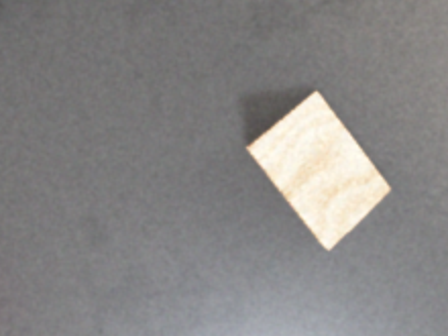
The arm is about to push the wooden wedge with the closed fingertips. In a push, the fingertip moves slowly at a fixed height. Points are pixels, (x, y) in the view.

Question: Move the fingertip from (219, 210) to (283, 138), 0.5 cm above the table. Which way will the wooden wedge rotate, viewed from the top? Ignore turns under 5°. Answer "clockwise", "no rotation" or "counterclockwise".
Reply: clockwise
